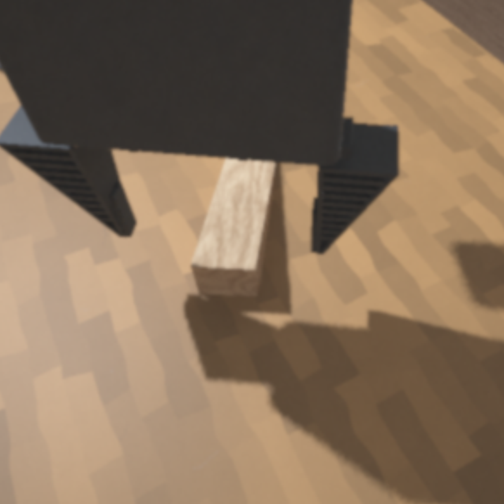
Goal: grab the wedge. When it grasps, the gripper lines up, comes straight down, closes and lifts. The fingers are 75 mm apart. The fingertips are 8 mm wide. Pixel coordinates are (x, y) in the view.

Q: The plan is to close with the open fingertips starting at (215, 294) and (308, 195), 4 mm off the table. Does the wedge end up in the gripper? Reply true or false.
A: false
